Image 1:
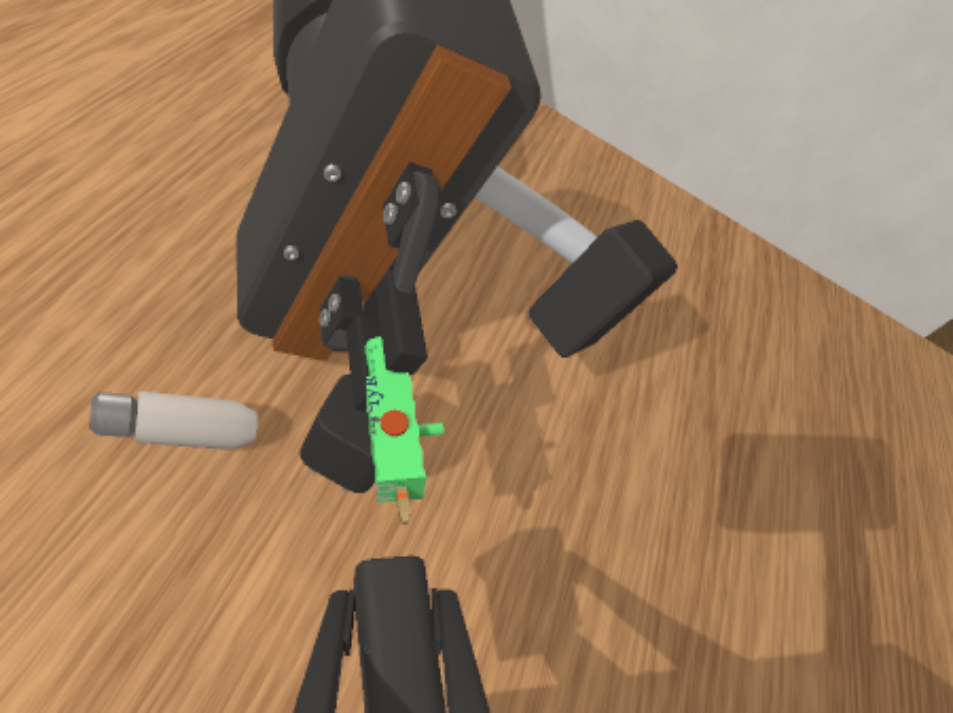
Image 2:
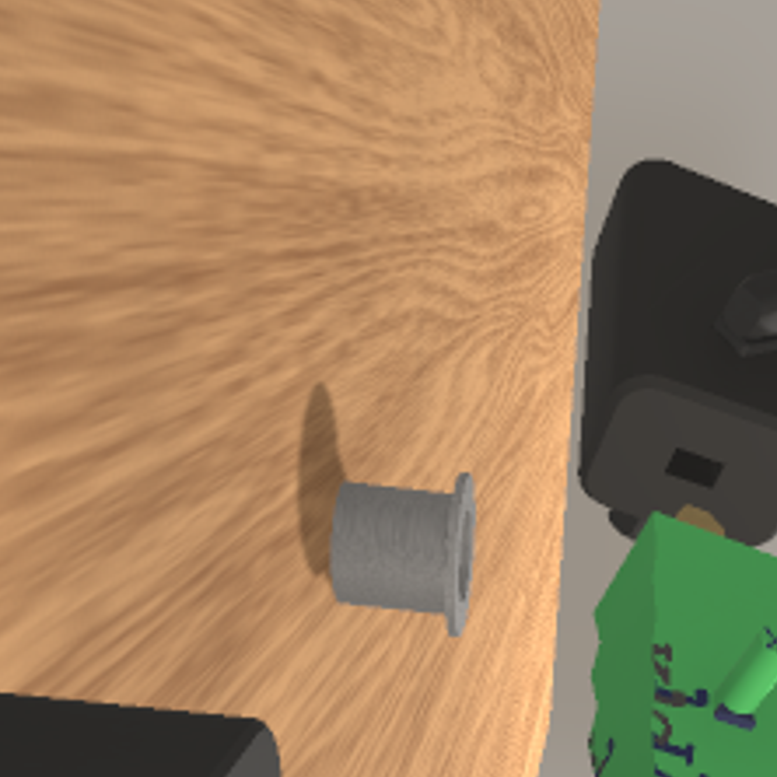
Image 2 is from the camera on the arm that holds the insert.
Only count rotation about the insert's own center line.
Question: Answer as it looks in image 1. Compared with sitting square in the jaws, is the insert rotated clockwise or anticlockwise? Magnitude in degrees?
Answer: Anticlockwise, 26°
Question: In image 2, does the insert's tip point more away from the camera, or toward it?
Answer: Away
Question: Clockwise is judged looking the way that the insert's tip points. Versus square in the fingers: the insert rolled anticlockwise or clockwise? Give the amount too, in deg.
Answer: Clockwise, 26°
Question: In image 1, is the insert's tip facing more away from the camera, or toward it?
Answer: Toward
